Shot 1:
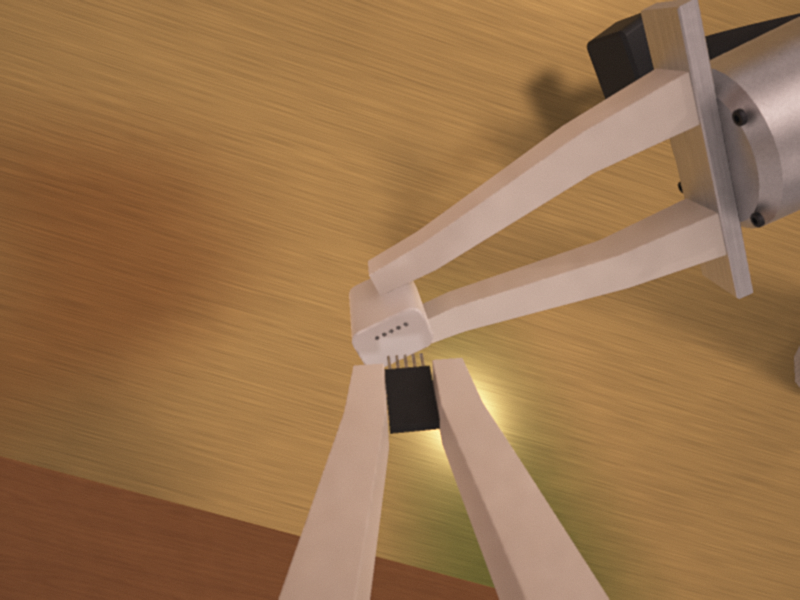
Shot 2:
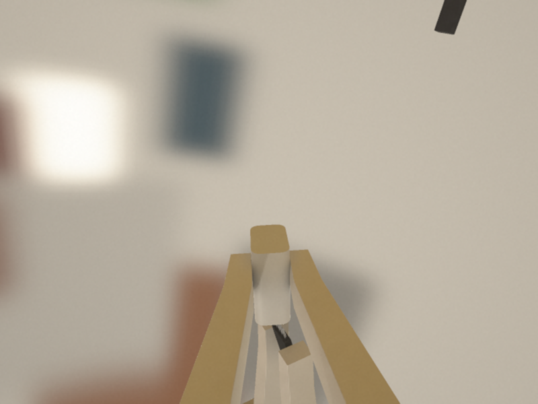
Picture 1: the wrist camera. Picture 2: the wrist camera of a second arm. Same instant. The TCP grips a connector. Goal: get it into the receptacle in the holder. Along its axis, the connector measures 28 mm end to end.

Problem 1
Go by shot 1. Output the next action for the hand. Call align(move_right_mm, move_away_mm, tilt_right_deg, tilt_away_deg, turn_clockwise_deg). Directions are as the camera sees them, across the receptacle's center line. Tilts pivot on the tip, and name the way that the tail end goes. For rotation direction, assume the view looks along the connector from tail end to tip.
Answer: align(-2.5, -5.3, 3, -13, -23)
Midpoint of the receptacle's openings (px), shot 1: (391, 331)
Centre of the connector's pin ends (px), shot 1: (404, 355)
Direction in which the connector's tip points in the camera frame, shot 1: [-0.10, -0.62, 0.78]
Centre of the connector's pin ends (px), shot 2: (277, 322)
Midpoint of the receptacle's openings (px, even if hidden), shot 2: (264, 309)
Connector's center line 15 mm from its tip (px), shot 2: (284, 342)
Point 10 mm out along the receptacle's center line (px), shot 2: (265, 325)
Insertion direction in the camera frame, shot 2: [-0.03, -0.91, -0.41]
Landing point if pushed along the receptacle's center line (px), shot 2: (277, 309)
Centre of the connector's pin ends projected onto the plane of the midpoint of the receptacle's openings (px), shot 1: (402, 343)
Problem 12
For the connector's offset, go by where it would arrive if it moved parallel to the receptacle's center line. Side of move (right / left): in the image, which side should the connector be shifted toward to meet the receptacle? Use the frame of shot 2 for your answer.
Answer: Left
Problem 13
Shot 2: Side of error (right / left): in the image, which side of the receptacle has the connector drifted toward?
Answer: Right
